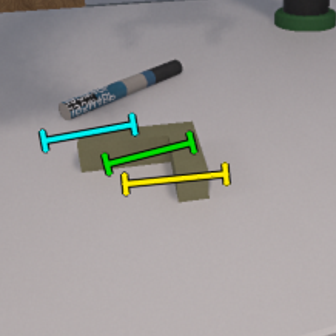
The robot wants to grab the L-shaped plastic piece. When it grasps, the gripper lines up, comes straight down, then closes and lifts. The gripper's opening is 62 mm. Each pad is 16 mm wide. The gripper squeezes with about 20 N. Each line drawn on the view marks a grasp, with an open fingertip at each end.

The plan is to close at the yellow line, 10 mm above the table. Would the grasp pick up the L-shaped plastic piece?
Yes.
